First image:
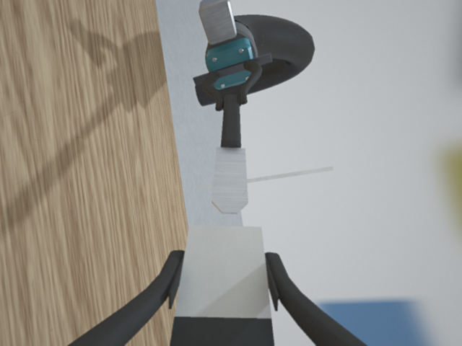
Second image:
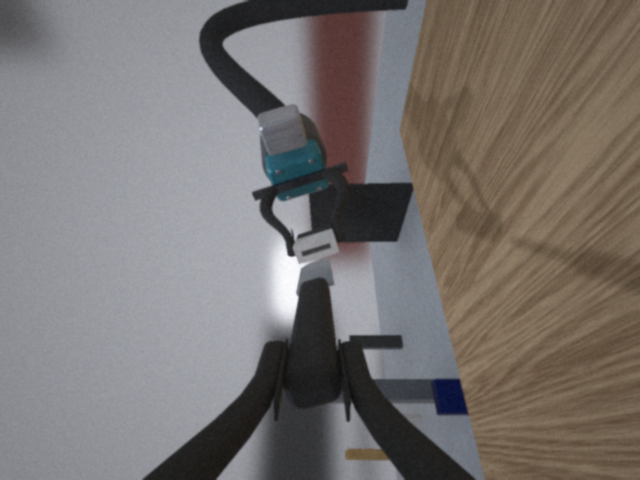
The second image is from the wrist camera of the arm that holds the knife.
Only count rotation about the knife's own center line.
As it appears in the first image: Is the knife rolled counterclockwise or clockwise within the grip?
Clockwise
